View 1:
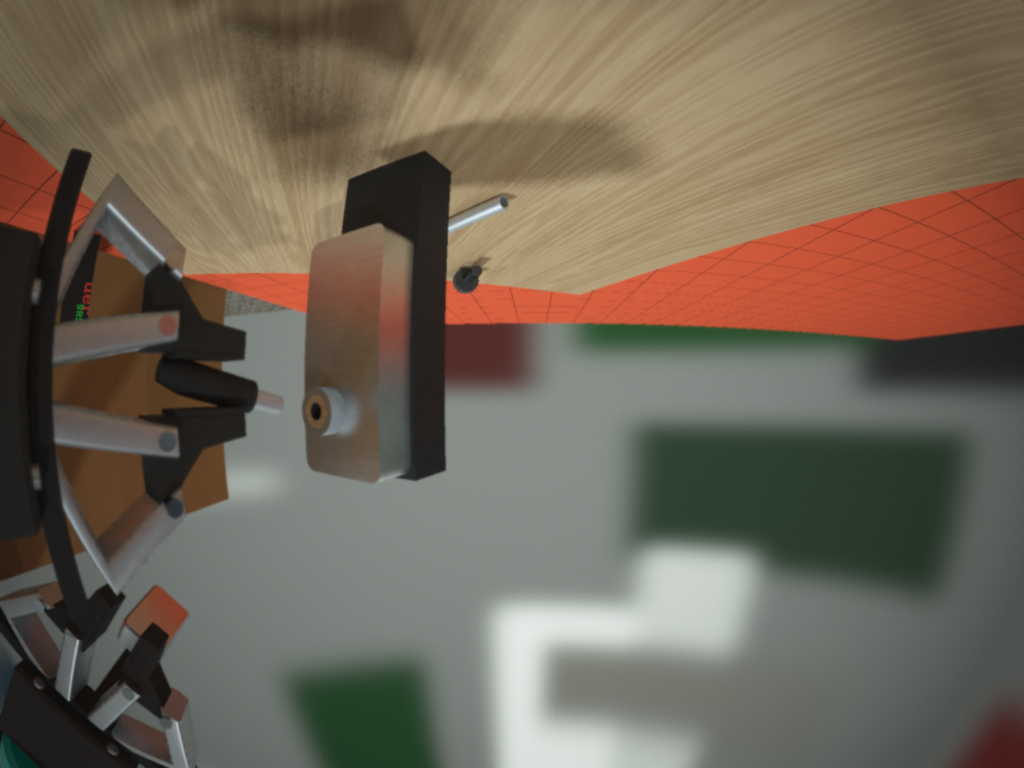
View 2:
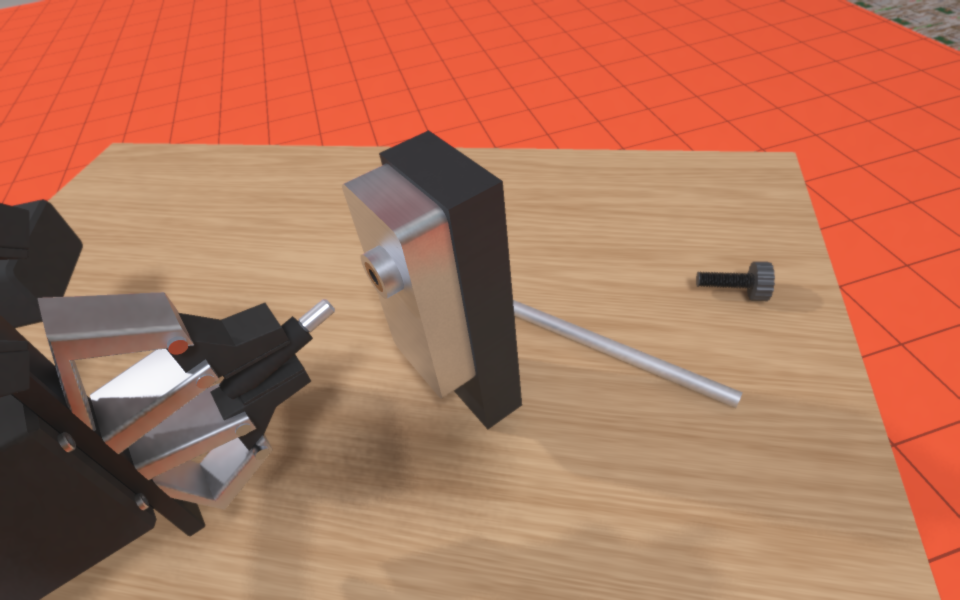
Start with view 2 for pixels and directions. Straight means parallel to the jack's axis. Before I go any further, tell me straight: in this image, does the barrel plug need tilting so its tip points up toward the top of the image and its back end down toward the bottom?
No

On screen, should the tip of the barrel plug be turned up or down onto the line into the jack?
down

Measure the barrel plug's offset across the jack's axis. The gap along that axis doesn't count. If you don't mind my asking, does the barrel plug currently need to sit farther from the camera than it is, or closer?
closer

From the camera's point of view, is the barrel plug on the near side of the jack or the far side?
The far side.

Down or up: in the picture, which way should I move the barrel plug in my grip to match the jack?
up

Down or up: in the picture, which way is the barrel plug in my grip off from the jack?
down

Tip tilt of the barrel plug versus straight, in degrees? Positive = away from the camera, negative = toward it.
-8.5°

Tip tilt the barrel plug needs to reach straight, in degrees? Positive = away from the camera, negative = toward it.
+8.5°
